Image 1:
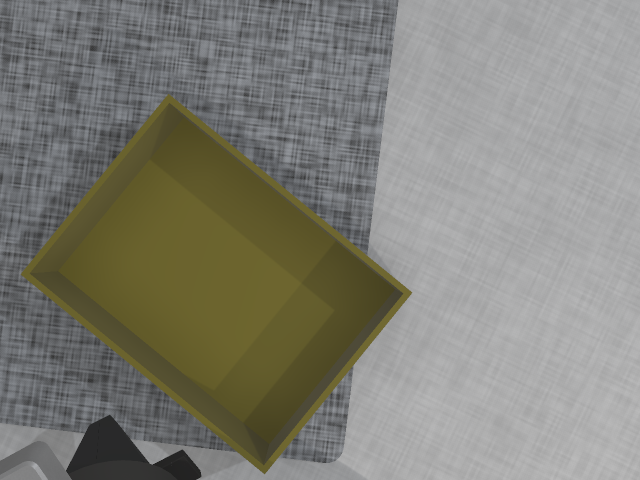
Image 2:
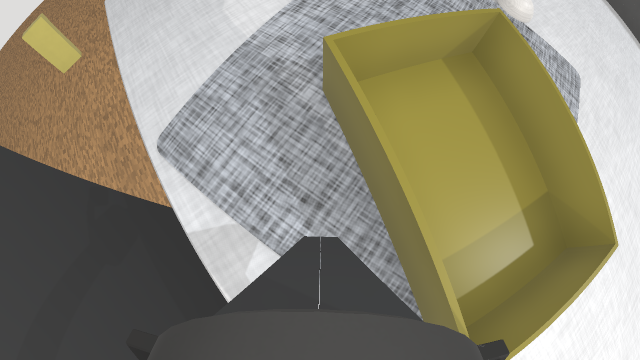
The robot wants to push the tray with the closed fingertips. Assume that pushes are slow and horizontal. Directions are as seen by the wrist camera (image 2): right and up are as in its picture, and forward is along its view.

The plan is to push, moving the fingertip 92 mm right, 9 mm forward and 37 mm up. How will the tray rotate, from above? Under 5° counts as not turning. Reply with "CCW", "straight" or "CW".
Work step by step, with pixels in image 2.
The push goes from (320, 244) to (492, 163).
In image 2, it goes mostly right.
The center of mass is at (483, 169). Projected to the push's height, it's at (509, 155).
The push's line passes through the center of mass.
Pushing right, through the center of mass, slides it with almost no turn.
Answer: straight
